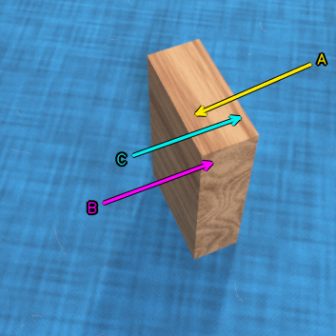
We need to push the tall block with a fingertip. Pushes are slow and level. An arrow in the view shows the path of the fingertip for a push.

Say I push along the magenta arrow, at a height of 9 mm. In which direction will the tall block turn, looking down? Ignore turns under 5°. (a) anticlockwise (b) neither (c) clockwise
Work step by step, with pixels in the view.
The push goes from (103, 202) to (211, 163).
In the view, it goes mostly right.
The center of mass is at (196, 158). Projected to the push's height, it's at (194, 197).
The push's line passes above the center of mass.
Pushing right, above the center of mass, turns it clockwise.
Answer: c
